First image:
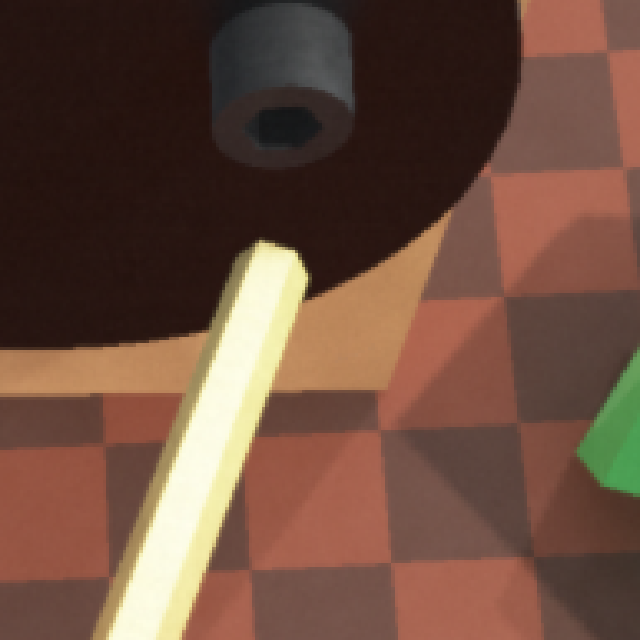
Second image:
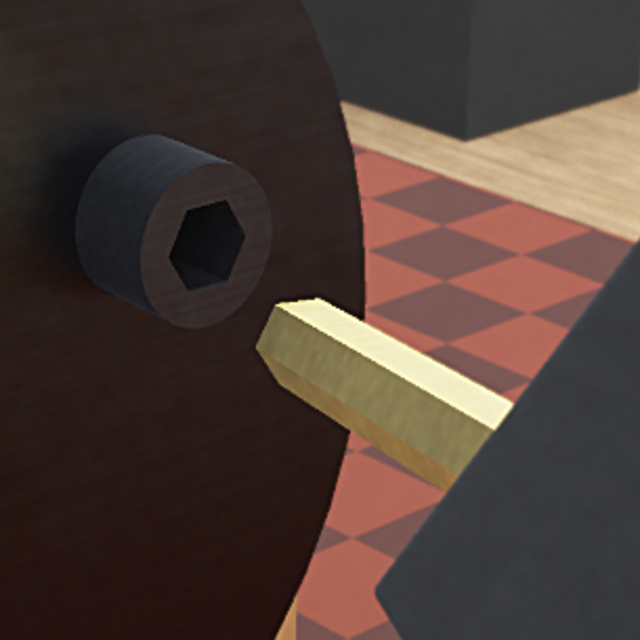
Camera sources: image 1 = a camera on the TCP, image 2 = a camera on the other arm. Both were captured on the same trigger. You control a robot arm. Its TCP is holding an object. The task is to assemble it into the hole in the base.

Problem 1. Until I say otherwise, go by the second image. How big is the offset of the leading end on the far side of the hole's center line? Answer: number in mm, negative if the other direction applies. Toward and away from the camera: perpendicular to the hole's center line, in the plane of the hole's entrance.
+1
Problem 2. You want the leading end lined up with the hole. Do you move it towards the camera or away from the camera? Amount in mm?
1 mm towards
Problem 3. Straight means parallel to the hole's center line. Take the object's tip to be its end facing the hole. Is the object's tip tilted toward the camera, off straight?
No.
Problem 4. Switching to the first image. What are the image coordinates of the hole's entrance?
[282, 128]
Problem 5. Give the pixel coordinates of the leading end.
[274, 264]
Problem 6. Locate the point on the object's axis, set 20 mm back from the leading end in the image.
[198, 468]
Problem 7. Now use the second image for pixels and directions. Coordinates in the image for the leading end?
[297, 340]
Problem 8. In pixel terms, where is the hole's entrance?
[207, 246]
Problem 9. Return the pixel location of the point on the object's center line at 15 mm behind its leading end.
[387, 394]
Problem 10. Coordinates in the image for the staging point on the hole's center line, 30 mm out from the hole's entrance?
[523, 387]
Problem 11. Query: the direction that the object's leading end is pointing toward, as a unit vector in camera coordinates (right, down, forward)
[-0.38, -0.38, 0.84]
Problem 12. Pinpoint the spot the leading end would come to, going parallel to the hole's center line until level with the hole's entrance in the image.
[200, 295]
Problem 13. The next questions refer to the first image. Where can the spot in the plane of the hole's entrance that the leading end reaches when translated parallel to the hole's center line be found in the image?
[270, 152]
